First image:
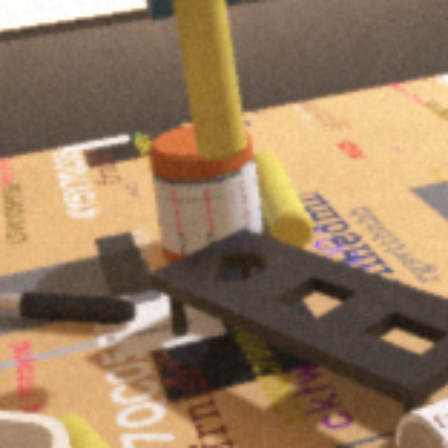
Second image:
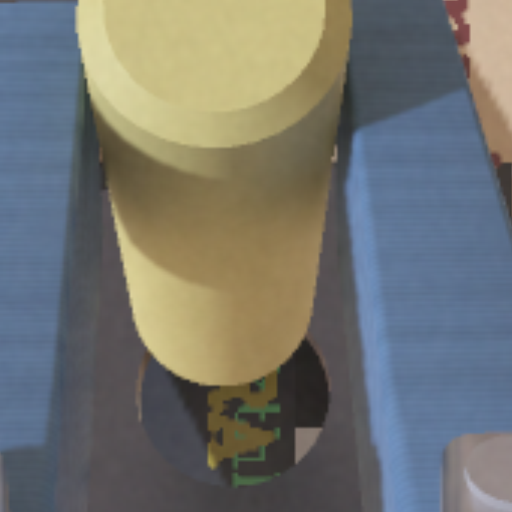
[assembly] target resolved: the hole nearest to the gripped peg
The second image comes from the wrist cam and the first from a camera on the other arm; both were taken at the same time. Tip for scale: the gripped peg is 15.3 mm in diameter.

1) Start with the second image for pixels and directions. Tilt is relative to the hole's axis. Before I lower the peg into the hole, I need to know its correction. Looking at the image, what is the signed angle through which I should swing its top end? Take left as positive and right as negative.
2°
